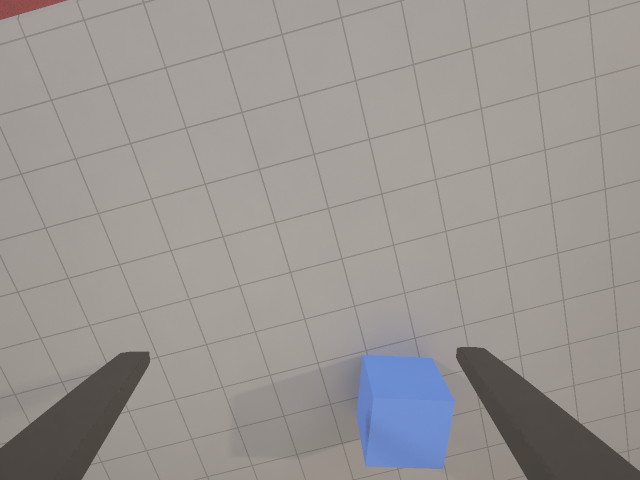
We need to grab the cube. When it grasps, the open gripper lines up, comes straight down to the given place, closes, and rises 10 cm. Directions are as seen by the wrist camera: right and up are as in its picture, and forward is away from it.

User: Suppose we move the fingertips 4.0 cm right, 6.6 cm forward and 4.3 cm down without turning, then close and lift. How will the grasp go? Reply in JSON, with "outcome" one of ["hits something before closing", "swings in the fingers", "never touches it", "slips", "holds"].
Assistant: {"outcome": "holds"}

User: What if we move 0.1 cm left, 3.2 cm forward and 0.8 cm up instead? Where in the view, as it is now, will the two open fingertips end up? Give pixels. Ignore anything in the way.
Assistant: [183, 307] and [425, 305]

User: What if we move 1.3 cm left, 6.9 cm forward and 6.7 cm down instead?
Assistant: [180, 470] and [376, 466]

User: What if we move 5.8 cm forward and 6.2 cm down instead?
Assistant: [205, 472] and [412, 467]

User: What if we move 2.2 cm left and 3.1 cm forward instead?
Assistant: [120, 332] and [365, 329]
